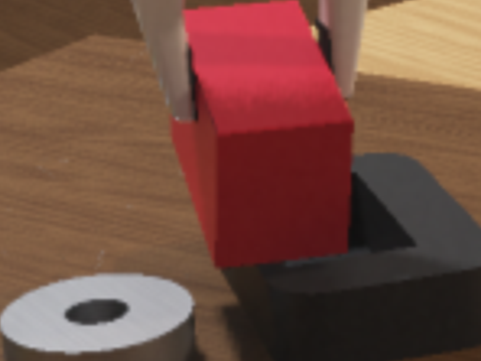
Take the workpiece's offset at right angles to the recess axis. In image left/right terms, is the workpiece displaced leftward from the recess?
Yes
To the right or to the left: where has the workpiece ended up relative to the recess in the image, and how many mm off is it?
To the left, 13.8 mm
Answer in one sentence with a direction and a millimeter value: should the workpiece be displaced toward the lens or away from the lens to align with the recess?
It should be displaced 8.8 mm away from the lens.
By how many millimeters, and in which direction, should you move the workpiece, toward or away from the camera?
8.8 mm away from the camera
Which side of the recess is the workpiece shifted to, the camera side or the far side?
The camera side, 8.8 mm.
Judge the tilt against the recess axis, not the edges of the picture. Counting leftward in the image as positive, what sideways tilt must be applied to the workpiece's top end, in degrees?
5°
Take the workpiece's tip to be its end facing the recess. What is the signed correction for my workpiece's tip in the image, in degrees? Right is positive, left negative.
5°
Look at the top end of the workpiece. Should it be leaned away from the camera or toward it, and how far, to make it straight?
Away from the camera, 15 degrees
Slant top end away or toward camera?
away
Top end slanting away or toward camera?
toward
